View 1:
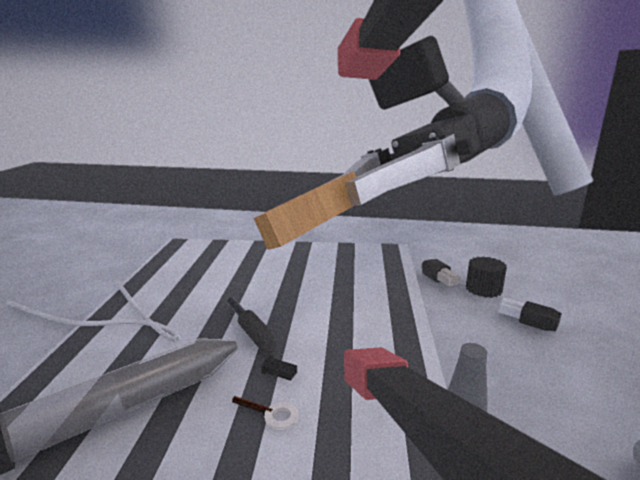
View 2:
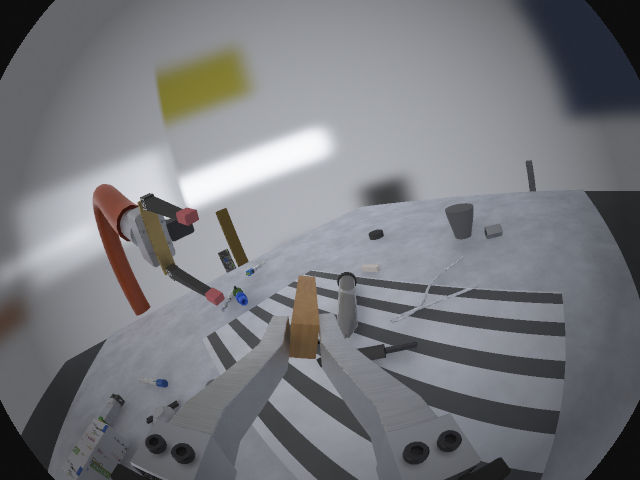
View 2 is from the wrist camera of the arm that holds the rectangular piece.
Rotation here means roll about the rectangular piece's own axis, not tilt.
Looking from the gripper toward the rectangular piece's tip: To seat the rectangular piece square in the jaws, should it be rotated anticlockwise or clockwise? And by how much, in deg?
9.0° anticlockwise
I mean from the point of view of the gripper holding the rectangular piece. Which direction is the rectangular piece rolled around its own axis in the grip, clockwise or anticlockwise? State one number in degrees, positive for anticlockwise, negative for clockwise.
-9.0
